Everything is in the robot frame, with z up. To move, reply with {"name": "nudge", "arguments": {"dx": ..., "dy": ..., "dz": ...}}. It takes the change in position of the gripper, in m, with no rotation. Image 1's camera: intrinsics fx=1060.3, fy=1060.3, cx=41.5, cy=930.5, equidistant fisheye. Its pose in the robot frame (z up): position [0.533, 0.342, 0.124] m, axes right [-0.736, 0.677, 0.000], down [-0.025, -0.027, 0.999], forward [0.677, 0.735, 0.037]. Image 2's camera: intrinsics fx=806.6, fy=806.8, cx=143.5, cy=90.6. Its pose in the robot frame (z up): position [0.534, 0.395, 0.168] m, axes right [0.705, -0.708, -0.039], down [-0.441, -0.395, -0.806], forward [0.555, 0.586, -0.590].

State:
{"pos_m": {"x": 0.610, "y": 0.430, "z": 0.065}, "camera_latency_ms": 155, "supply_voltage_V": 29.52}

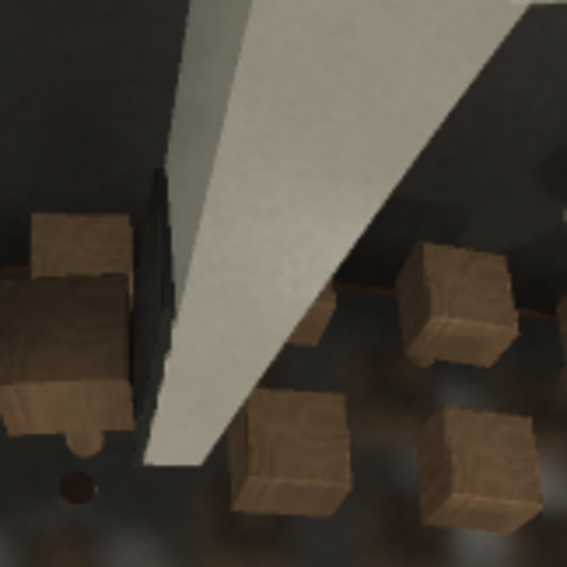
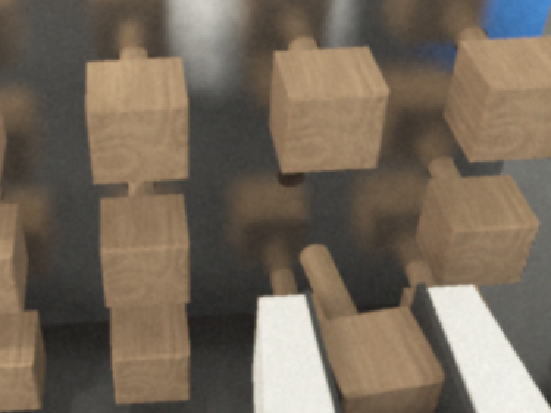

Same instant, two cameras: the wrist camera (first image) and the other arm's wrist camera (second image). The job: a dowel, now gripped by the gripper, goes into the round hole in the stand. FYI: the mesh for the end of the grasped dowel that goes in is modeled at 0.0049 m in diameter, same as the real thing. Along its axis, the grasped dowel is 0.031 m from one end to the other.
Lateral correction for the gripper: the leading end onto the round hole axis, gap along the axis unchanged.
{"name": "nudge", "arguments": {"dx": 0.000, "dy": 0.000, "dz": -0.001}}
